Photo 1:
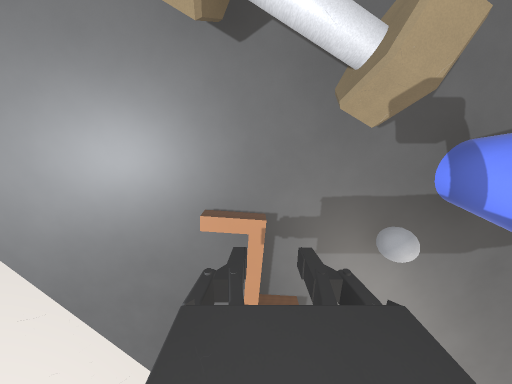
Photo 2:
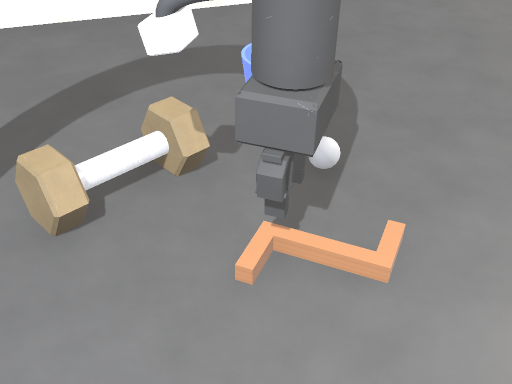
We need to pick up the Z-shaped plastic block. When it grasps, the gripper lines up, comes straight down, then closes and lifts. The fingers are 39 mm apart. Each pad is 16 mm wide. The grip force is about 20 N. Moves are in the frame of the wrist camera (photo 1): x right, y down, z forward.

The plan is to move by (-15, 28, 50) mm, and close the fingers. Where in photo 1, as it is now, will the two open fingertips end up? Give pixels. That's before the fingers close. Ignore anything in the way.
(235, 266) and (272, 266)

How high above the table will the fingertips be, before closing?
4 mm

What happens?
It's held firmly, and lifts cleanly.

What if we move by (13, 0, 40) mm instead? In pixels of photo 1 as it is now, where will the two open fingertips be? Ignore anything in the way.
(261, 241) and (301, 242)

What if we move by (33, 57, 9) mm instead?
(287, 322) and (335, 322)

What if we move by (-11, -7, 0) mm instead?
(232, 247) and (282, 247)
